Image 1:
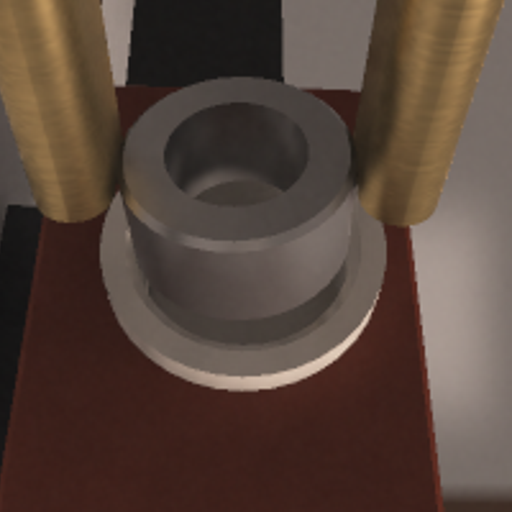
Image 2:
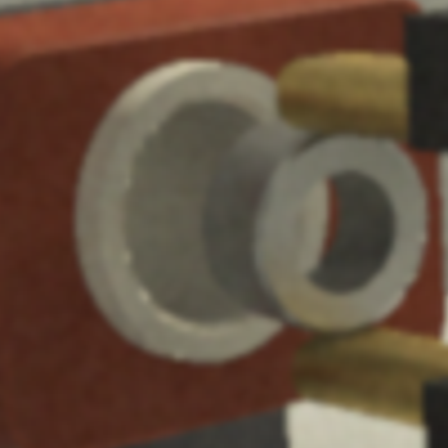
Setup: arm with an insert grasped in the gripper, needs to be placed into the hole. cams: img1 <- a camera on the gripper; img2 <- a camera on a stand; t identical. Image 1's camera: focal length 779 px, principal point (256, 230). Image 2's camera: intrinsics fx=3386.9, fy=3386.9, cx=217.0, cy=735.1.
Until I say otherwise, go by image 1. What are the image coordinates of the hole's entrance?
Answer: (243, 240)

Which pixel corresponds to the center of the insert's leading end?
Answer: (241, 228)

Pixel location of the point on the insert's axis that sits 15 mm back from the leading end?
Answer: (237, 169)

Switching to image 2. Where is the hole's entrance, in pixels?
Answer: (216, 214)

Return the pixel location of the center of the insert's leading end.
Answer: (288, 218)

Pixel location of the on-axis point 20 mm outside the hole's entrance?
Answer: (285, 222)

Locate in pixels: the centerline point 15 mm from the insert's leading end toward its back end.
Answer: (332, 229)

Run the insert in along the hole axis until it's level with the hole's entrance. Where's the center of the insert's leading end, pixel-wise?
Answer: (239, 212)

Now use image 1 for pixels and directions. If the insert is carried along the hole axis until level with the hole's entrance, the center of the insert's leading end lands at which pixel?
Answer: (240, 266)

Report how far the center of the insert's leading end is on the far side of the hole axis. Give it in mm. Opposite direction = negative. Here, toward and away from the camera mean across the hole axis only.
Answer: -5.7

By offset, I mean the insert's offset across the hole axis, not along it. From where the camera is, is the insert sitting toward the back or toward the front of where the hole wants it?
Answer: front

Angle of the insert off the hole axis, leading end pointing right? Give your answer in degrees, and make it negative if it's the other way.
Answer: 3

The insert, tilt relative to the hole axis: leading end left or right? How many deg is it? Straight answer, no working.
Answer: Right, 3°

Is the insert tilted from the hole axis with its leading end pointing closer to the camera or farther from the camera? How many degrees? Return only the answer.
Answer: Closer, 8°

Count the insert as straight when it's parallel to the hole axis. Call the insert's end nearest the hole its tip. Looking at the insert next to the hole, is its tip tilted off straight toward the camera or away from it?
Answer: Its tip is tilted off toward the camera.

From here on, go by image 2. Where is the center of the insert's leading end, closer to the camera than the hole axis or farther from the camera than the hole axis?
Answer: Farther
